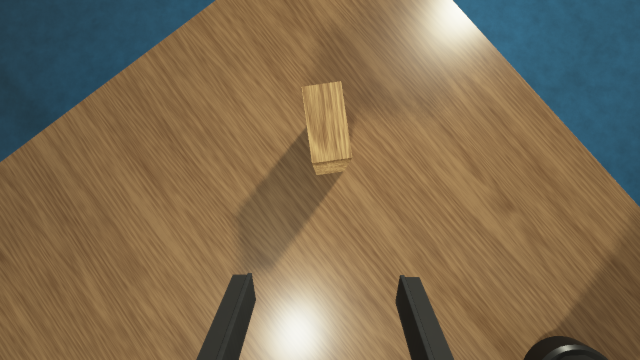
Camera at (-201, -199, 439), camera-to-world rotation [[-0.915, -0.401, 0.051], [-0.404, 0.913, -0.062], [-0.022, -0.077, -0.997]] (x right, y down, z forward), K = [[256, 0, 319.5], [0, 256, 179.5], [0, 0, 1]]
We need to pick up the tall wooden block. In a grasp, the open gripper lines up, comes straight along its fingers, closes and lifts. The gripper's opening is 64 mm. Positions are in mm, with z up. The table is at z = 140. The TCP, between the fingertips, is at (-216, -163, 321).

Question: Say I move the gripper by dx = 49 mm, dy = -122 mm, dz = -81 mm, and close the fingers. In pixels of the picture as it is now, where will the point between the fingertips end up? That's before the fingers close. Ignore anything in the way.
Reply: (329, 84)

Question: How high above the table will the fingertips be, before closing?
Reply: 99 mm

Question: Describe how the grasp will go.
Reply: It's held firmly, and lifts cleanly.

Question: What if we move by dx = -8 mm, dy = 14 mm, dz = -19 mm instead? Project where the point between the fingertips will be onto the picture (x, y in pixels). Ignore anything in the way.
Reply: (327, 306)

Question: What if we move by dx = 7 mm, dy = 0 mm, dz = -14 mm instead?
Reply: (313, 272)

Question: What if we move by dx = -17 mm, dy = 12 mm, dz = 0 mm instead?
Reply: (348, 328)

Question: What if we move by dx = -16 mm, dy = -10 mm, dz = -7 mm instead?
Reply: (364, 275)

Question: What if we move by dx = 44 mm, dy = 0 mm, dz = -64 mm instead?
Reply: (268, 230)

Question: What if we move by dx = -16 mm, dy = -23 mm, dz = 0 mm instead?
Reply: (378, 253)

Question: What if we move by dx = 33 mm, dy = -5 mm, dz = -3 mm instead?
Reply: (264, 245)

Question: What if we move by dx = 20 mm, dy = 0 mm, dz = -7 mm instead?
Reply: (287, 264)
